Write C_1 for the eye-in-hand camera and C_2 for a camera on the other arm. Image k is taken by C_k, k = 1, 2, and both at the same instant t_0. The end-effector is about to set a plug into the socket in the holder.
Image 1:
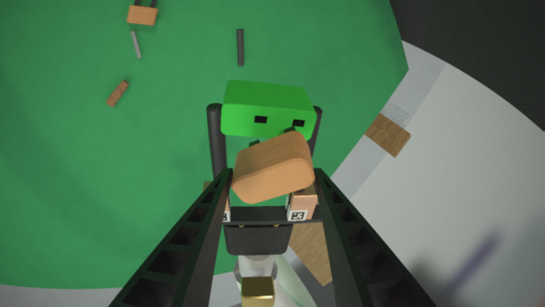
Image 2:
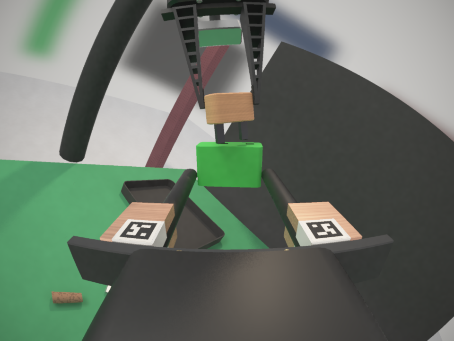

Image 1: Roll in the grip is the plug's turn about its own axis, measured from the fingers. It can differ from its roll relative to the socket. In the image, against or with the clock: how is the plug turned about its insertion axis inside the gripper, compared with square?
against the clock

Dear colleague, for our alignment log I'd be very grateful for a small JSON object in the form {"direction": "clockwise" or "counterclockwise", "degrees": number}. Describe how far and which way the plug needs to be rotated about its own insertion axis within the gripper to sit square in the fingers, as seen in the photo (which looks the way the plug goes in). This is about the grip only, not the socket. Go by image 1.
{"direction": "clockwise", "degrees": 24.9}

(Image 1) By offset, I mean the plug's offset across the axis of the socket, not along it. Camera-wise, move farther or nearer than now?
Nearer

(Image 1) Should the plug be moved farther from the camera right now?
No

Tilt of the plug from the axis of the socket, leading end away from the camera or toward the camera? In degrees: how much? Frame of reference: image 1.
away, 2.8°

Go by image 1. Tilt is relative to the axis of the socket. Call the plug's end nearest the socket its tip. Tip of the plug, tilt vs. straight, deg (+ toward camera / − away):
-2.8°

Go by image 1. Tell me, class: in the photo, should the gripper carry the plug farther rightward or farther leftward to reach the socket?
It should carry it farther rightward.

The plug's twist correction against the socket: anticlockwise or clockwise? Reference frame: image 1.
The twist correction is clockwise.

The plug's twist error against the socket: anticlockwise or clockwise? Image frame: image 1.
The twist error is anticlockwise.

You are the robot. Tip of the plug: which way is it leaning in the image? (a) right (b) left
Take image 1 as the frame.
a

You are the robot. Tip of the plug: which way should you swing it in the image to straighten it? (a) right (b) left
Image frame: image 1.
b

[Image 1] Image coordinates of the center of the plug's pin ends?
[272, 136]

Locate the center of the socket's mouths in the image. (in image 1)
[279, 121]

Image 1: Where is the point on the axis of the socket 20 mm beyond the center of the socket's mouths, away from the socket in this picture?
[284, 142]

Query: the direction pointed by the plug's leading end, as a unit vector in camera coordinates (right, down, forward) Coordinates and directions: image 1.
[0.00, -0.62, 0.79]

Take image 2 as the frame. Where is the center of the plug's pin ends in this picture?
[232, 141]

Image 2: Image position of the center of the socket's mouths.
[236, 143]

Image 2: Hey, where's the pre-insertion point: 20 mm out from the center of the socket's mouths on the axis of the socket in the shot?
[237, 120]

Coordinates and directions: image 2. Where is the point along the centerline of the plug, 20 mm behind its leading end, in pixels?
[230, 116]

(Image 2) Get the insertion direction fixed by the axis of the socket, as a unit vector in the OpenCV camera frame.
[0.00, 0.95, 0.30]

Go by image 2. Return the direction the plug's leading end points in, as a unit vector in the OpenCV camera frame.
[0.09, 0.96, 0.27]

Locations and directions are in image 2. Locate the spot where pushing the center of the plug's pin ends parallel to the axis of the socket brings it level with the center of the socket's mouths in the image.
[232, 145]

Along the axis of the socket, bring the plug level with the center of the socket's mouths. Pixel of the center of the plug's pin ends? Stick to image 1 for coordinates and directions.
[272, 133]

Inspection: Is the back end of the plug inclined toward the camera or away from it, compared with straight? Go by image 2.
The back end is inclined 1.6° away from the camera.

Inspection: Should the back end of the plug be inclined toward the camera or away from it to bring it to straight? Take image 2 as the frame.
The back end should be inclined 1.6° toward the camera.

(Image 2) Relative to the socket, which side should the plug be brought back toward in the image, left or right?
Right
